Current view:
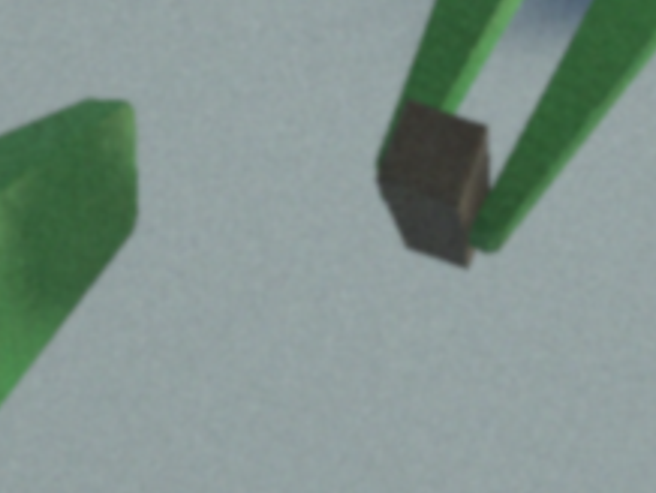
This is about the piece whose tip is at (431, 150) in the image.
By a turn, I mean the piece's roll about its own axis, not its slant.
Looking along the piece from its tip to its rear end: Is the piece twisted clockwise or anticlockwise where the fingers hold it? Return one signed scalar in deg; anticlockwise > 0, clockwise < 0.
+8.4
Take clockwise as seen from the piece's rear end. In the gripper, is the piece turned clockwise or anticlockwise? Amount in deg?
8.4 degrees clockwise
